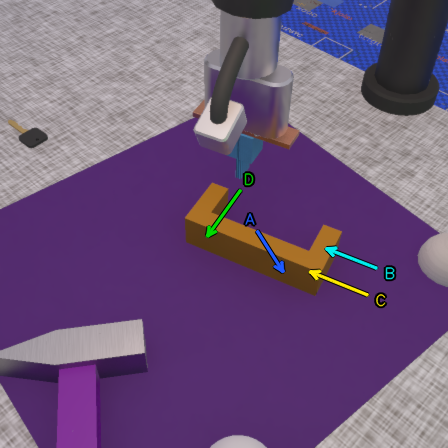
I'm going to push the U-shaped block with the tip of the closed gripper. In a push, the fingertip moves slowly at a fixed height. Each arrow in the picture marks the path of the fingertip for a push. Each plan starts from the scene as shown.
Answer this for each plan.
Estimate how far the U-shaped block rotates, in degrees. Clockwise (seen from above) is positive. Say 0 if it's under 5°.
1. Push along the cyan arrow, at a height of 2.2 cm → 0
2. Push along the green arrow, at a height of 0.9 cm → -29
